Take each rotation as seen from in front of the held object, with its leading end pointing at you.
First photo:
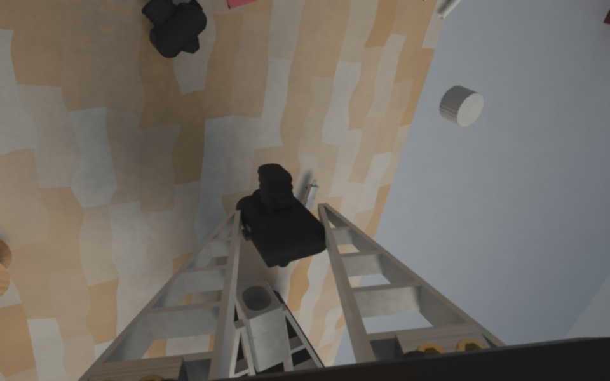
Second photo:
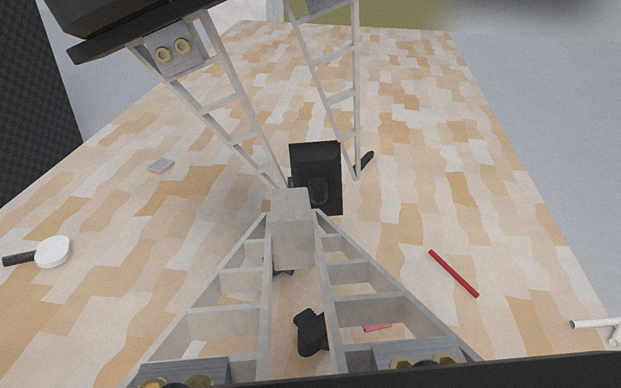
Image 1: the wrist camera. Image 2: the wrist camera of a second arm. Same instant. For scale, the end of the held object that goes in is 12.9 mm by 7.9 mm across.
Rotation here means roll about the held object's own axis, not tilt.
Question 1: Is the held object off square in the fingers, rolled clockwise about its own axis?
Yes
